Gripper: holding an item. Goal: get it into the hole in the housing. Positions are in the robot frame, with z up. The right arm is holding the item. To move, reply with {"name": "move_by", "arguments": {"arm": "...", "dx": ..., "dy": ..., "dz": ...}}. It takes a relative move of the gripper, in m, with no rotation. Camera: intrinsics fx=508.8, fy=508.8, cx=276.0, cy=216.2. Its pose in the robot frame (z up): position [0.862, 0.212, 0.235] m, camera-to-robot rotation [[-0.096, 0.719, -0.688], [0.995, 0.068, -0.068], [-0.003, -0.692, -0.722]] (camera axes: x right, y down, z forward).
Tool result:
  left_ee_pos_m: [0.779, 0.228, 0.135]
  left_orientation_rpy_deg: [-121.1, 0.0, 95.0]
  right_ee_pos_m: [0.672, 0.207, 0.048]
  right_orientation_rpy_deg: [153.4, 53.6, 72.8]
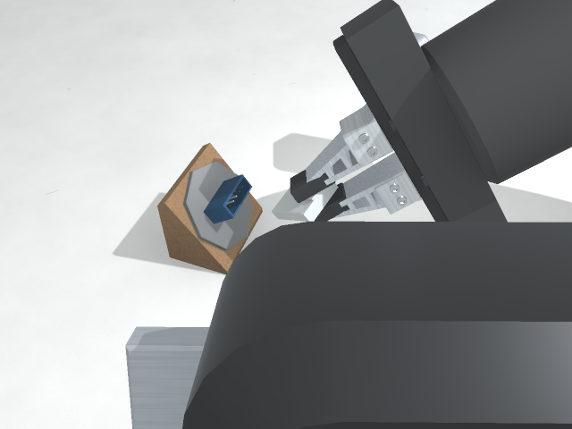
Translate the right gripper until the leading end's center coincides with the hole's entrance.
{"name": "move_by", "arguments": {"arm": "right", "dx": 0.000, "dy": -0.027, "dz": 0.001}}

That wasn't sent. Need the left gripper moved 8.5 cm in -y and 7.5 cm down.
{"name": "move_by", "arguments": {"arm": "left", "dx": 0.000, "dy": -0.085, "dz": -0.075}}
